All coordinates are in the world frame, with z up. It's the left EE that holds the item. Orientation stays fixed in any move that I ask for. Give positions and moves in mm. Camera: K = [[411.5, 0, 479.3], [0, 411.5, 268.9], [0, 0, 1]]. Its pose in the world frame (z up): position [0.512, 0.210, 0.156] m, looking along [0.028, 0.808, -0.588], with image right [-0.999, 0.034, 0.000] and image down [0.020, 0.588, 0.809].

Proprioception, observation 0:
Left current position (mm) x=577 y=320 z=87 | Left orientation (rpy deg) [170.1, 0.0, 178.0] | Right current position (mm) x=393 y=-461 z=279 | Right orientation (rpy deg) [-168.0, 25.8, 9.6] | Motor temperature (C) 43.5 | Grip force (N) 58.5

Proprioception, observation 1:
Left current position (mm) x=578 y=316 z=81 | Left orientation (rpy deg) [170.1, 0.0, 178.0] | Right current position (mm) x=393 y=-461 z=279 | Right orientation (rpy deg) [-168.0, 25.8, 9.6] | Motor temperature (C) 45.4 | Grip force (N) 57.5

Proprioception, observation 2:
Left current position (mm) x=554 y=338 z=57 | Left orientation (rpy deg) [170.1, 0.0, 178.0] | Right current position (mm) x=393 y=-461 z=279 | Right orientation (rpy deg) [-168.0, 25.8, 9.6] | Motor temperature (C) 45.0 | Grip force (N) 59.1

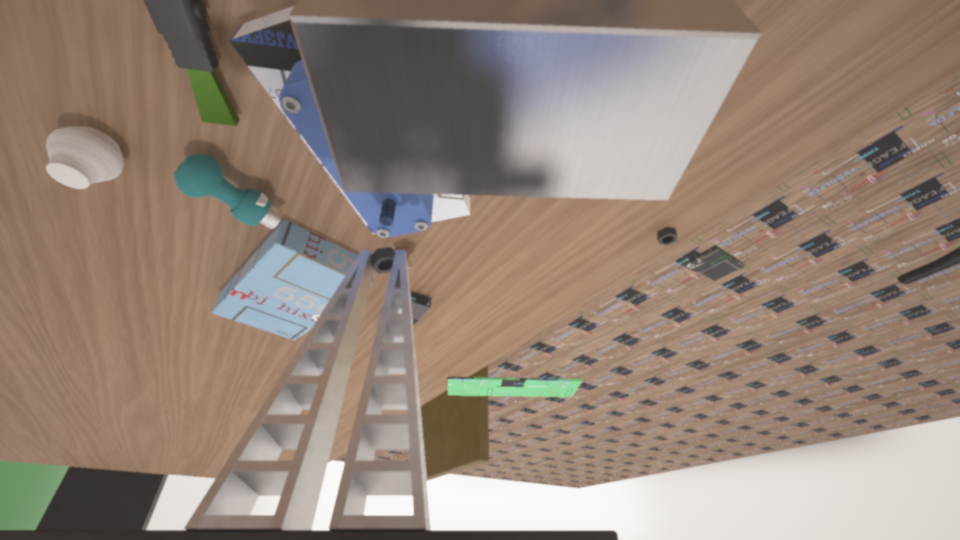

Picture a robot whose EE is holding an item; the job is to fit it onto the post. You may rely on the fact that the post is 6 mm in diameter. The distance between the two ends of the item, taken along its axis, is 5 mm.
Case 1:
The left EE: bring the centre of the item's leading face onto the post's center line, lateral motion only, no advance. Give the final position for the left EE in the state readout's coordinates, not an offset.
x=554 y=335 z=57
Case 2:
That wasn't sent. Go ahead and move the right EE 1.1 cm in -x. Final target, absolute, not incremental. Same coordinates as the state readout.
x=382 y=-461 z=279
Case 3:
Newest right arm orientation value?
[-168.0, 25.8, 9.6]
